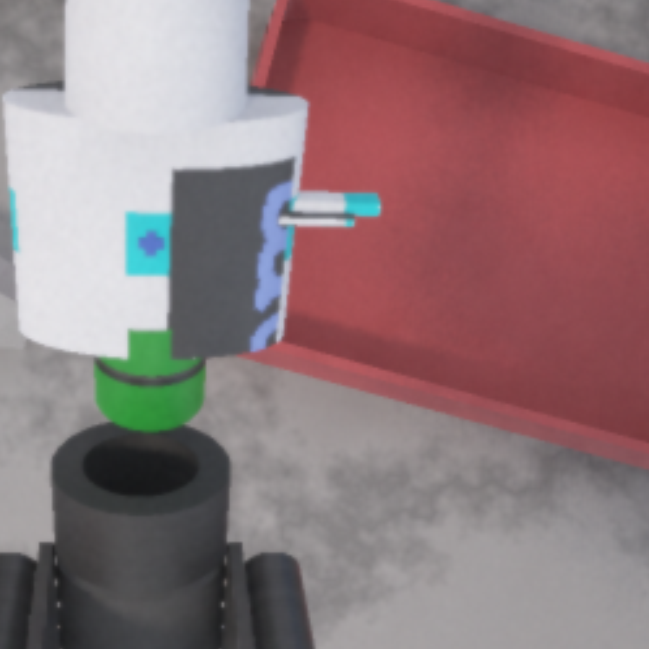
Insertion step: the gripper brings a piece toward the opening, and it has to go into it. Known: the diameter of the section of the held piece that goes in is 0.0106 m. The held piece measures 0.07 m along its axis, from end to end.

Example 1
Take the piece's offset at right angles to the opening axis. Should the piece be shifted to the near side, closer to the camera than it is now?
Yes

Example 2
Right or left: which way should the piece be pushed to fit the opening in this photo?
It should be pushed to the left.

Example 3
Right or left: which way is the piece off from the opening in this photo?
It's off to the right.

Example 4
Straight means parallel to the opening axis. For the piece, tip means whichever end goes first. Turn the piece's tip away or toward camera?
toward

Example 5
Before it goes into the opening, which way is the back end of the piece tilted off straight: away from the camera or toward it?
The back end is tilted 5.6° toward the camera.
